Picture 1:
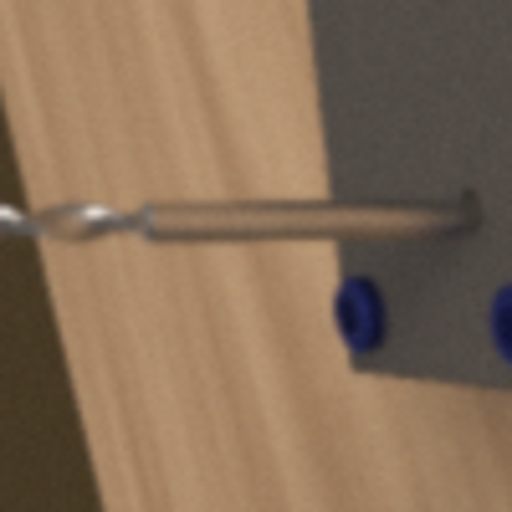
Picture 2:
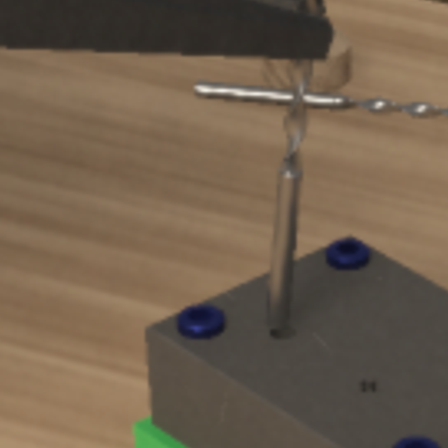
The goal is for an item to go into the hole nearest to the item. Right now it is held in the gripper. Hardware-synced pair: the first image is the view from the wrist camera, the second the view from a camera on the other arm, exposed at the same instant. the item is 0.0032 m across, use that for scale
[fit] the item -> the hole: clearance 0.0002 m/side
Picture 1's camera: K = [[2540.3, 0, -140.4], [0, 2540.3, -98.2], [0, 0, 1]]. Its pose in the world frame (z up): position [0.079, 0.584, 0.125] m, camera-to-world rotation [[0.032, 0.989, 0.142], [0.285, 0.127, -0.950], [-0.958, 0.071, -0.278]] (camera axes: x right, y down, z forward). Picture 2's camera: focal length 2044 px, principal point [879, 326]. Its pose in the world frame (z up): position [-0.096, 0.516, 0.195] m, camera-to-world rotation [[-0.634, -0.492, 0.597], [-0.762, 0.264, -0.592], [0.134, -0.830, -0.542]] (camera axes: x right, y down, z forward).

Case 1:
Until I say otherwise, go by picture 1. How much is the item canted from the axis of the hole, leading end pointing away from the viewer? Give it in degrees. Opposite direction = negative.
-2

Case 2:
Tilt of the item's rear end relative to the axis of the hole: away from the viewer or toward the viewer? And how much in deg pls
away, 2°

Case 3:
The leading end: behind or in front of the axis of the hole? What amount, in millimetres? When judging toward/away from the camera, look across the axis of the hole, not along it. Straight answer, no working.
in front, 0.6 mm

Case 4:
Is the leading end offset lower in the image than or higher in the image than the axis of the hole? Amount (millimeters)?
lower, 0.5 mm

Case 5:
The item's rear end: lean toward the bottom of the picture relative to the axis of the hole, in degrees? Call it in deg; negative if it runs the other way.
-6

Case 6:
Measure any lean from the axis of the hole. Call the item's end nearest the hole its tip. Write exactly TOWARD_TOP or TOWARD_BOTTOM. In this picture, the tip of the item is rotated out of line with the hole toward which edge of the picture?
TOWARD_BOTTOM
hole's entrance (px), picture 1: [471, 211]
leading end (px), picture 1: [459, 219]
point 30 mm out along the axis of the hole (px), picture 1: [124, 252]
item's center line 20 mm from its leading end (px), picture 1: [223, 221]
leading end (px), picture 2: [276, 324]
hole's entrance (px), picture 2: [282, 332]
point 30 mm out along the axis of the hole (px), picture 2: [277, 151]
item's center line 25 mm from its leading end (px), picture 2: [290, 178]
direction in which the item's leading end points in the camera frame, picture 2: [-0.24, 0.80, 0.55]
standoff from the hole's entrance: 1.4 mm
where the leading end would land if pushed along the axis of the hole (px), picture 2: [277, 333]
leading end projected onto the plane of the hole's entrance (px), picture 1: [475, 217]
